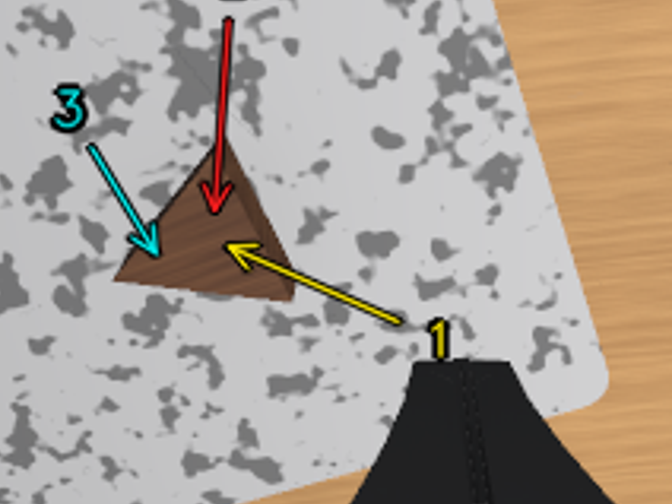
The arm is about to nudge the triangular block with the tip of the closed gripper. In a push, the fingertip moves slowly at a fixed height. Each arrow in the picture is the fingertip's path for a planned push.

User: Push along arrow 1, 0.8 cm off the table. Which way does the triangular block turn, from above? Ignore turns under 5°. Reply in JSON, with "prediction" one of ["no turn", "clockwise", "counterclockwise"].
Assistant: {"prediction": "clockwise"}
